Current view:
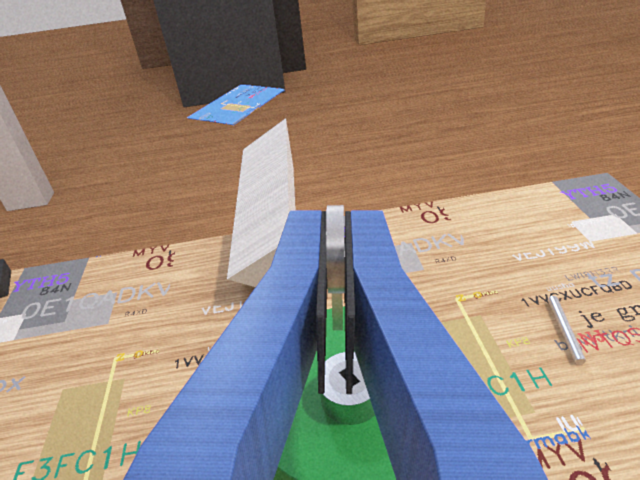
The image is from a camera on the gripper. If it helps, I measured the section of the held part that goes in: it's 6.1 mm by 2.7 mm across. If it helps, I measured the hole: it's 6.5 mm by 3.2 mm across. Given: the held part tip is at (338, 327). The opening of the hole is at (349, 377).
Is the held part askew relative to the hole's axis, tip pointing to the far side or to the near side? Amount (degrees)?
6.7 degrees to the far side

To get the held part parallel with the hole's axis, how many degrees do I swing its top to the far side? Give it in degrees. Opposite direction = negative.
6.7

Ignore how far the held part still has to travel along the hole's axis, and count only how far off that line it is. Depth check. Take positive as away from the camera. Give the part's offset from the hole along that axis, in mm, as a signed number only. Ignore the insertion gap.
+3.2

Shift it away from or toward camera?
Toward

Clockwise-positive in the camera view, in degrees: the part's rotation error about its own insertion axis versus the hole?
35.8°

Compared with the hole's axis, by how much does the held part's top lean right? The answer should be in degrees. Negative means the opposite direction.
3.0

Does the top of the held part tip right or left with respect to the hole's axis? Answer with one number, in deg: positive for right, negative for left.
3.0

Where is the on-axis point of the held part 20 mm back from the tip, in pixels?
(336, 279)

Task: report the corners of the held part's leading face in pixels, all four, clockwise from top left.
(333, 325), (343, 325), (343, 330), (333, 330)

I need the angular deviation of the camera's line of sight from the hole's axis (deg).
37.1

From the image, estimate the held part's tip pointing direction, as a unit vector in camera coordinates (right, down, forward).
[0.04, 0.72, 0.69]

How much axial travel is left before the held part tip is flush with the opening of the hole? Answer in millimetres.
17.7 mm

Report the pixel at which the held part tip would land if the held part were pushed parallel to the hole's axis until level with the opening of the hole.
(342, 368)
